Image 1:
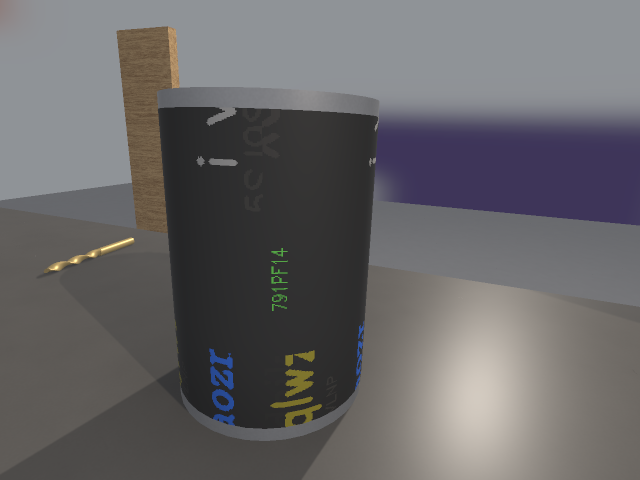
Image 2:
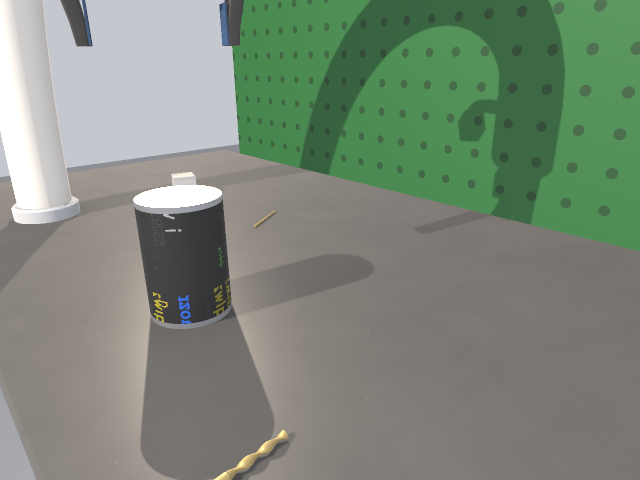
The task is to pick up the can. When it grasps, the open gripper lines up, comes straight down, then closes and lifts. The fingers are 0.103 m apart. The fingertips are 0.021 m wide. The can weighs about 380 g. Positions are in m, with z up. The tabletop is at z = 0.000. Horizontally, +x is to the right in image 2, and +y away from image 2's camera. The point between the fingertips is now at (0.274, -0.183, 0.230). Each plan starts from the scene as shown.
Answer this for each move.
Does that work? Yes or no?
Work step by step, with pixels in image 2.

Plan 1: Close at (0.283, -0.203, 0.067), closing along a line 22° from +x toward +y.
Open fingertips: (126, 251) and (244, 234)
Their height above the table: 0.067 m
Way in: clear.
The fingers overlap it by 0.043 m from their tips.
Width at the pads: 0.073 m
Once gripped, the pads press on it head-on.
Weight: about 380 g
Center of mass: (185, 254), 0.003 m horizontally from the middle of where it's gripped
The pads can hold that.
Answer: Yes

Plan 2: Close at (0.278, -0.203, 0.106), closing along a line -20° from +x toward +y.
Open fingertips: (128, 195) and (229, 205)
Their height above the table: 0.106 m
Way in: clear.
The fingers overlap it by 0.004 m from their tips.
Width at the pads: 0.073 m
Once gripped, the pads press on it head-on.
Weight: about 380 g
Center of mass: (185, 254), 0.001 m horizontally from the middle of where it's gripped
The pads can hold that.
Answer: Yes
